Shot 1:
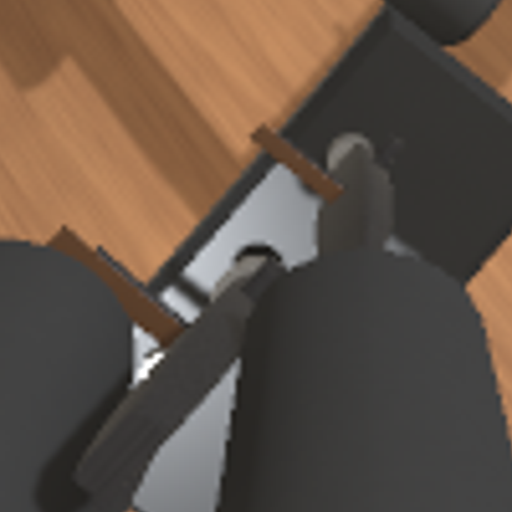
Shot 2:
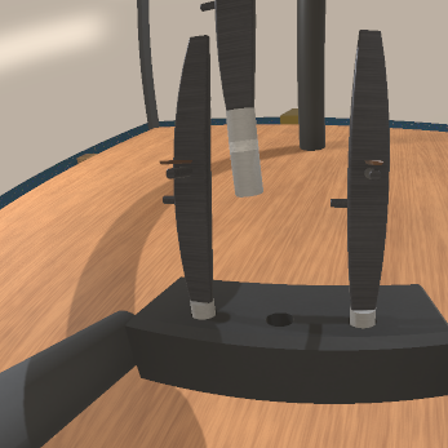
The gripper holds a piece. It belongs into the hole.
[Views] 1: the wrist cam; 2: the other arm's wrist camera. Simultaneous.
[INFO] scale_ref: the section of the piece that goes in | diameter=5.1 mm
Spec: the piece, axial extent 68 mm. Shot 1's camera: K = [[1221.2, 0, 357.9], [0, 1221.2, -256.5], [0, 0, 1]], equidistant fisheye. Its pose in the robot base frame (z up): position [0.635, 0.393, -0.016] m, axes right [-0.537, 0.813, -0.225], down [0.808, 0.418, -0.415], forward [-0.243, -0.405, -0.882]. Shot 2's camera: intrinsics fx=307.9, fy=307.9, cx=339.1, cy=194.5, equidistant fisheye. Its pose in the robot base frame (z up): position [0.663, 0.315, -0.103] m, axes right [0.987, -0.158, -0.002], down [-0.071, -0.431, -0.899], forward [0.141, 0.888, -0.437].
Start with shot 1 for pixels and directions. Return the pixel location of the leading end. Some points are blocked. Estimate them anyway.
(256, 282)
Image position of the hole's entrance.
(257, 266)
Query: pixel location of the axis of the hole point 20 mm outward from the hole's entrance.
(243, 312)
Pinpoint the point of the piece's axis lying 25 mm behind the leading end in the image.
(229, 317)
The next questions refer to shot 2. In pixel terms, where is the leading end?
(249, 194)
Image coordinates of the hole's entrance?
(279, 319)
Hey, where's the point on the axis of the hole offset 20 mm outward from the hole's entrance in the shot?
(276, 222)
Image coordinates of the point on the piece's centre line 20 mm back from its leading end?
(238, 80)
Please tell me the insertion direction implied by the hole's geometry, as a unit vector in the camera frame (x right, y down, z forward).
[-0.02, 0.99, 0.11]
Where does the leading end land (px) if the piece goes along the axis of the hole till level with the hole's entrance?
(256, 321)
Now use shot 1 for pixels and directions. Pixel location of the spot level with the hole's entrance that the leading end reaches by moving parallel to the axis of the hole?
(272, 229)
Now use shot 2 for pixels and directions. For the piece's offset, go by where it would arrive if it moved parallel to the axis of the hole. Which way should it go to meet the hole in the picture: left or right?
Right
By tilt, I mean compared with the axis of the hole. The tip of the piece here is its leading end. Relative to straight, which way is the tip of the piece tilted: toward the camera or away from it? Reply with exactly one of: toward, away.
away
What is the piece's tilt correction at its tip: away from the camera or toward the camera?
The tip needs 4° toward the camera.
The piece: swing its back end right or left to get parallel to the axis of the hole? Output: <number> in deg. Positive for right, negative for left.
+7
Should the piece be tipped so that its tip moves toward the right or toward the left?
Its tip should move toward the left.
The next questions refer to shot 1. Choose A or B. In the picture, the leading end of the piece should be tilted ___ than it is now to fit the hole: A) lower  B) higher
B
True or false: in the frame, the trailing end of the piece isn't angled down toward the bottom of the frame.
True
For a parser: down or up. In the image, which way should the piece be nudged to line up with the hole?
down
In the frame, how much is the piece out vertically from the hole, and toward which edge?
4.5 mm, toward the top edge
